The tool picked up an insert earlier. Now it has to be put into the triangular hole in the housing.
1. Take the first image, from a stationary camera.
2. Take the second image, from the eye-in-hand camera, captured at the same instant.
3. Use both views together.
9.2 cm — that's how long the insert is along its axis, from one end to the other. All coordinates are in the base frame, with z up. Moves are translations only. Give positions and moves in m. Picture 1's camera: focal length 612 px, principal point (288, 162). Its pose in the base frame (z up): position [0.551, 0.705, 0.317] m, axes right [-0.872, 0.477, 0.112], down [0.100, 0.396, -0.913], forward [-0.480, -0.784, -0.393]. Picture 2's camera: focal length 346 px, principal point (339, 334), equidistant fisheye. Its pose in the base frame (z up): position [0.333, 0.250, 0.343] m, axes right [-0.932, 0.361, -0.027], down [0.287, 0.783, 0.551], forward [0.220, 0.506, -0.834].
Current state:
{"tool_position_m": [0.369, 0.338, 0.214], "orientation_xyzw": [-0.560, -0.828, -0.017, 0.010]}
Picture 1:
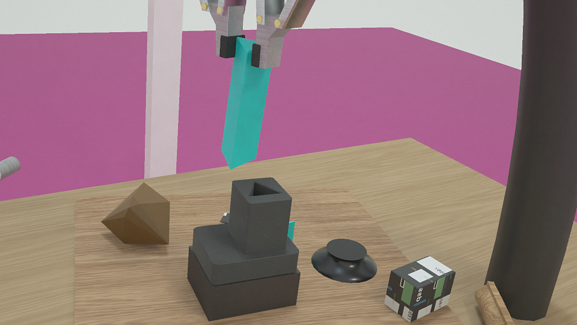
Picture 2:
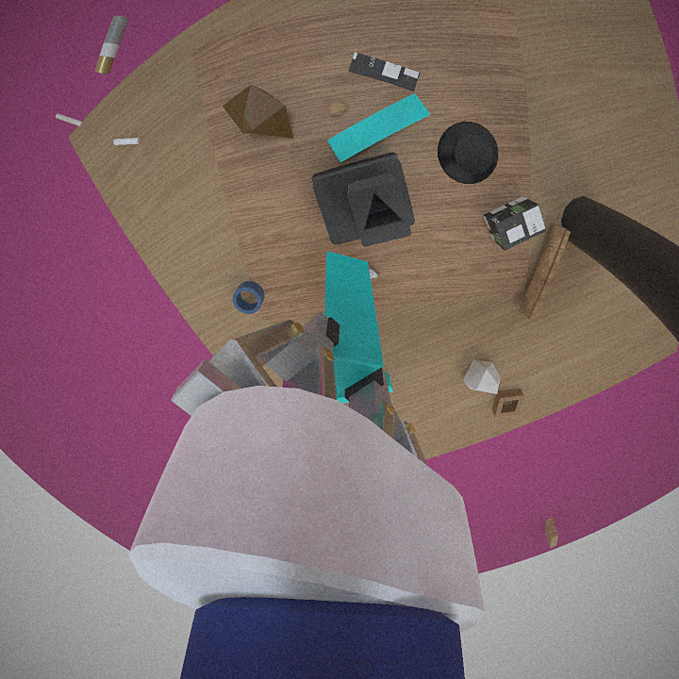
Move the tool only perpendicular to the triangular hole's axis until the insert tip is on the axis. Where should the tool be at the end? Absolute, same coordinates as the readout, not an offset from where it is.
[0.336, 0.323, 0.214]
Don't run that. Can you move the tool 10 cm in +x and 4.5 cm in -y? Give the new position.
[0.469, 0.293, 0.214]
